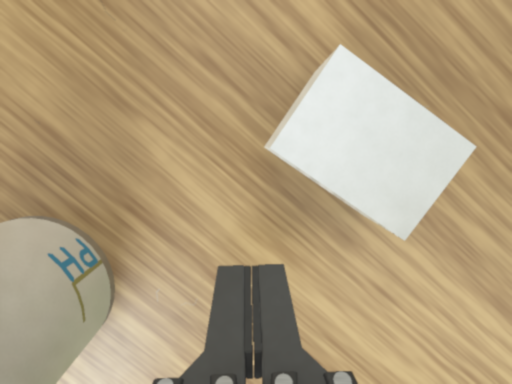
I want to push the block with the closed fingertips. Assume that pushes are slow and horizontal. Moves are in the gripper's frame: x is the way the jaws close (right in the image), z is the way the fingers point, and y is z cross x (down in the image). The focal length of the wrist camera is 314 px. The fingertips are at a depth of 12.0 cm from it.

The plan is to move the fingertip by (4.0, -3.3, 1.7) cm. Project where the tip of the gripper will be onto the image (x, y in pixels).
(356, 180)

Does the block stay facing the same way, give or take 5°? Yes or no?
No
